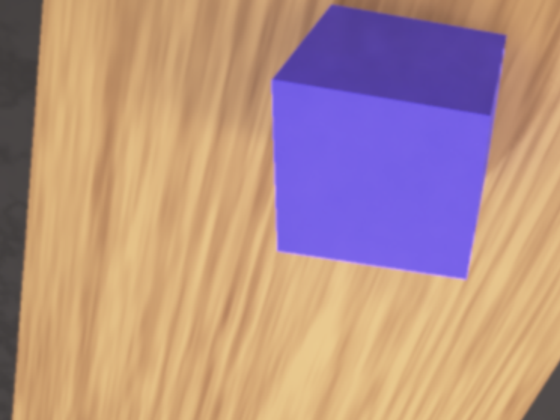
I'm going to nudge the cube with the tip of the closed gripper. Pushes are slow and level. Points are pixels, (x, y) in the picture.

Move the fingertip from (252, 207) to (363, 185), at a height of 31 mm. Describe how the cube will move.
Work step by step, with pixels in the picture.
In the picture, it goes mostly right.
The center of mass is at (397, 138).
The push's line passes below the center of mass.
Pushing right, below the center of mass, turns it counterclockwise.
Answer: It slides, and turns counterclockwise by about 15° (seen from above).
